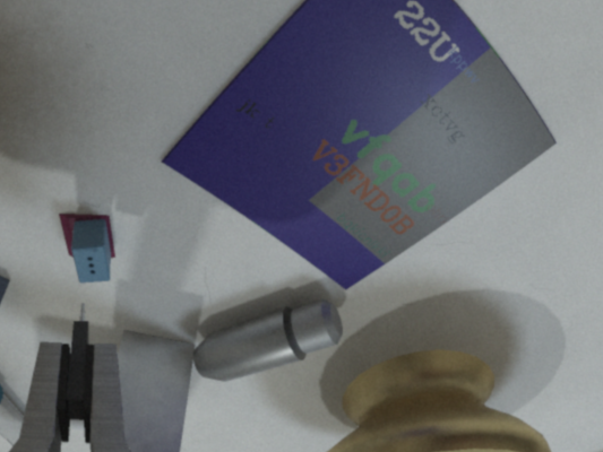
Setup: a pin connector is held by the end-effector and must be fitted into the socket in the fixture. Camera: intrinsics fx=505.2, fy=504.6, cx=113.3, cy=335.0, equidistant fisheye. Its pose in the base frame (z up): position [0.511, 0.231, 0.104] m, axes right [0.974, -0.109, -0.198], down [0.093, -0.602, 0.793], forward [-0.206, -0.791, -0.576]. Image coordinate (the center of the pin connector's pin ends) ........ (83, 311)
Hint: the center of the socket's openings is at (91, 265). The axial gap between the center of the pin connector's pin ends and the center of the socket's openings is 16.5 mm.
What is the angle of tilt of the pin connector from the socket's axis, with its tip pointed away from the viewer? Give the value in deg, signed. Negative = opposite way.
2
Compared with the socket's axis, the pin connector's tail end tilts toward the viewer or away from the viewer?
toward
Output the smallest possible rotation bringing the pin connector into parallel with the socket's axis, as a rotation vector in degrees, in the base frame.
[3, 0, 0]
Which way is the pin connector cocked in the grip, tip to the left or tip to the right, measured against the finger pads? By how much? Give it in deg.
1° right
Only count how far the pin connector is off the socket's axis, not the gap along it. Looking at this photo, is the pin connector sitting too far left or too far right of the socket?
It's sitting too far left.
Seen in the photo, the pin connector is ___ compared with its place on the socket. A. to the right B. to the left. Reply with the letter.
B
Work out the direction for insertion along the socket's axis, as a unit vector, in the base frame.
[-0.19, 0.00, -0.98]
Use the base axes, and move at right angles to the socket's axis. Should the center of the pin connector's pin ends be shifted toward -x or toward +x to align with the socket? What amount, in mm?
1 mm +x
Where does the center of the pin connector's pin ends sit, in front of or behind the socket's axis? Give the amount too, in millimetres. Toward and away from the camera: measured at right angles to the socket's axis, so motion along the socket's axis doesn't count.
0 mm
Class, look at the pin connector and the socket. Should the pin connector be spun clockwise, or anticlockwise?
anticlockwise
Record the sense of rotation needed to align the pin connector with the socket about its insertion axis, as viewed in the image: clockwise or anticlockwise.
anticlockwise
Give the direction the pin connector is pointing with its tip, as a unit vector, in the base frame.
[-0.18, -0.04, -0.98]
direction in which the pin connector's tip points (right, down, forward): [0.02, -0.77, 0.64]
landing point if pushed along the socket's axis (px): (86, 264)
